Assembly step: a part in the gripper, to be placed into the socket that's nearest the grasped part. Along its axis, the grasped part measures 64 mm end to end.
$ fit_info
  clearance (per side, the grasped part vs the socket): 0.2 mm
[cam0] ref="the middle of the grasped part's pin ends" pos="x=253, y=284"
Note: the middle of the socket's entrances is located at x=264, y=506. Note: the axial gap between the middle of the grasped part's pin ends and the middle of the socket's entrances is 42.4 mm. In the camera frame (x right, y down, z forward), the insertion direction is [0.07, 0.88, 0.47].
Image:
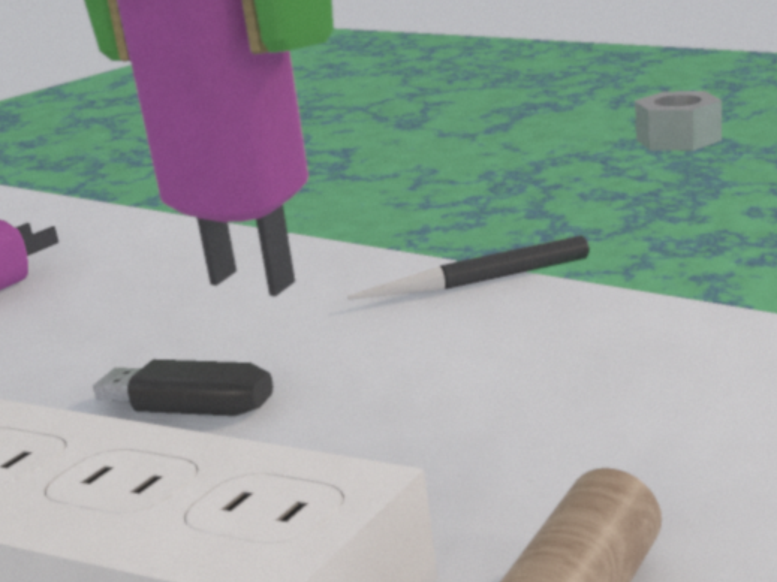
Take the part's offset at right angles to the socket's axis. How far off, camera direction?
4.6 mm too far from the camera.
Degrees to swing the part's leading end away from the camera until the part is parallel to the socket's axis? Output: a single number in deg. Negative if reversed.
-6
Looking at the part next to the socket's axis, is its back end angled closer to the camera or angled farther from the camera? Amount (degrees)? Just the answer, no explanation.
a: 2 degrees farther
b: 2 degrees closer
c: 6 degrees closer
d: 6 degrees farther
c
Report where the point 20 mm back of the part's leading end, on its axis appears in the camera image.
x=233, y=179
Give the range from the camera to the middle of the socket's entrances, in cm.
25.6 cm
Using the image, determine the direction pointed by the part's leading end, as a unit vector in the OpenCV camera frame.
[0.04, 0.83, 0.55]
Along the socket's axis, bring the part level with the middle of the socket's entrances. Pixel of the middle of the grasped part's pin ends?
x=290, y=489
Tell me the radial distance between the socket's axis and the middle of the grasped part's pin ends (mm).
7.2
